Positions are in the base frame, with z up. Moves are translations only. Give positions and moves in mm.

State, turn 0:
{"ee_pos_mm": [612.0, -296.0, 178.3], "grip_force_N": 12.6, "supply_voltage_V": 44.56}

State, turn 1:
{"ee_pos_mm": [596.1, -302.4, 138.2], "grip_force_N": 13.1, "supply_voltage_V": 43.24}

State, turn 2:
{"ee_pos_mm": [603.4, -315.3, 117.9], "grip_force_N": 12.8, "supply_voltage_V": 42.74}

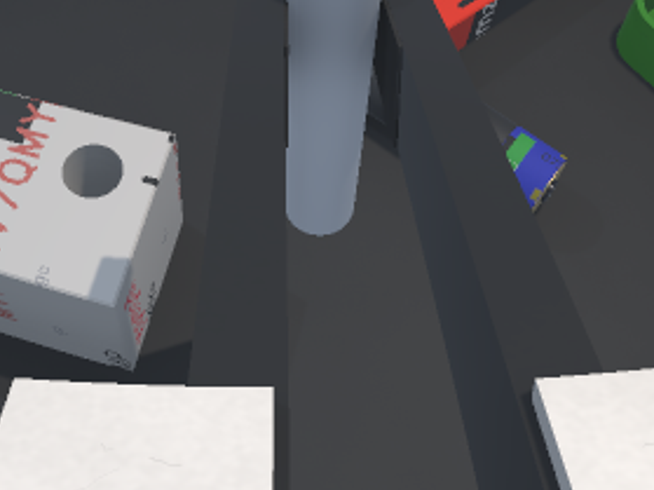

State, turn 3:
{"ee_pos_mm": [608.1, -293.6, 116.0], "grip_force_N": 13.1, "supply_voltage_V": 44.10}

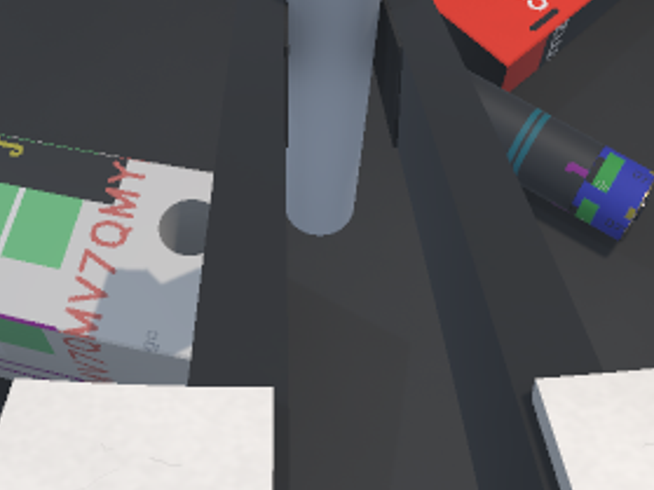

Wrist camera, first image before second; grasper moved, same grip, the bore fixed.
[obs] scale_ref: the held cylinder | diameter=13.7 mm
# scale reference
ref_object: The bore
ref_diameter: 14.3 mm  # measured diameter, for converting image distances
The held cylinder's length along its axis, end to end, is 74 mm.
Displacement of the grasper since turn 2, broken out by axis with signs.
[4.7, 21.7, -1.9]

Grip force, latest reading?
13.1 N
